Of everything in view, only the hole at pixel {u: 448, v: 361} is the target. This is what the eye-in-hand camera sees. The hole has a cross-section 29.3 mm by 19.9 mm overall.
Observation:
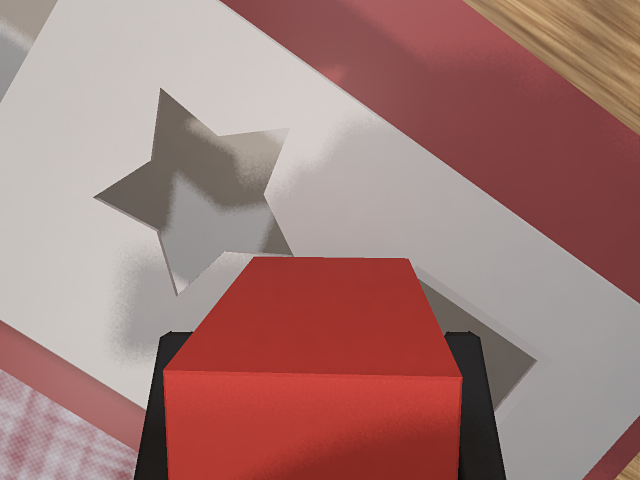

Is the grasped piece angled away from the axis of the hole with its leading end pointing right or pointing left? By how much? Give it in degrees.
Right, 1.7 degrees

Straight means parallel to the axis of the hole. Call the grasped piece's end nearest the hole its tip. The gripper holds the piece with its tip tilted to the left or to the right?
The tip is tilted to the right.

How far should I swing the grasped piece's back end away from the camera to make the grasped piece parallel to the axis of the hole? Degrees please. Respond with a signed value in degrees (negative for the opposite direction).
2.6

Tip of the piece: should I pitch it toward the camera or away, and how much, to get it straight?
Toward, 2.6°

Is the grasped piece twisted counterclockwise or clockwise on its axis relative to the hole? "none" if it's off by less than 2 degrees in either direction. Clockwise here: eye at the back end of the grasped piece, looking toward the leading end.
Counterclockwise

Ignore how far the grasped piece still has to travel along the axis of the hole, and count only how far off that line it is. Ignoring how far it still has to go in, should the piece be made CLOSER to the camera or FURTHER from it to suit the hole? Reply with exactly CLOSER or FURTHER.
FURTHER

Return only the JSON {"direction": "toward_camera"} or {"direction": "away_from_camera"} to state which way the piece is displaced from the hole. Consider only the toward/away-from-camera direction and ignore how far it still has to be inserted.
{"direction": "toward_camera"}
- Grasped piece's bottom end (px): [330, 306]
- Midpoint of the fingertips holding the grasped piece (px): [319, 363]
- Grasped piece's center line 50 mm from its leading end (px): [313, 447]
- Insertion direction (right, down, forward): [0.01, -0.21, 0.98]
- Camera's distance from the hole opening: 12.0 cm
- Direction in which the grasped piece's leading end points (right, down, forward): [0.05, -0.18, 0.98]
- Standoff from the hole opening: 2.8 mm
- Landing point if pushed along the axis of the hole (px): [330, 302]
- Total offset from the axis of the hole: 26.0 mm
